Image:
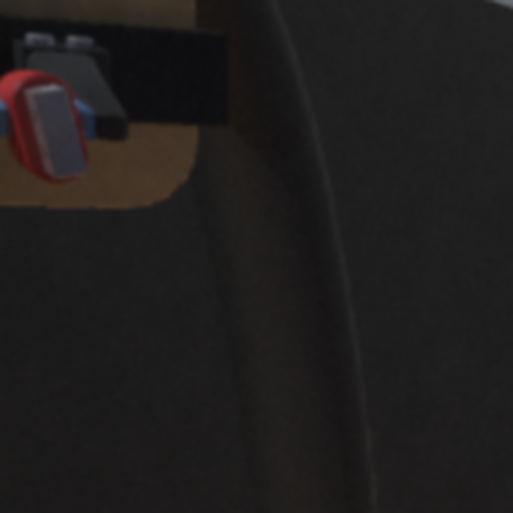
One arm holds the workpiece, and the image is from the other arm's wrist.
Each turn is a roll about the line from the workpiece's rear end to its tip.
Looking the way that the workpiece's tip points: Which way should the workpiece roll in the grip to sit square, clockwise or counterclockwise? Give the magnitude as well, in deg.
counterclockwise, 12 degrees

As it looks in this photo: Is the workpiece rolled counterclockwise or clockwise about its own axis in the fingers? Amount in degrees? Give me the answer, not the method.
counterclockwise, 12 degrees

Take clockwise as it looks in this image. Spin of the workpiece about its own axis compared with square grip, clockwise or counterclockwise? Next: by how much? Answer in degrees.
counterclockwise, 12 degrees

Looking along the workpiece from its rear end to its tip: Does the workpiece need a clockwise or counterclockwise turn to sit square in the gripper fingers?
counterclockwise
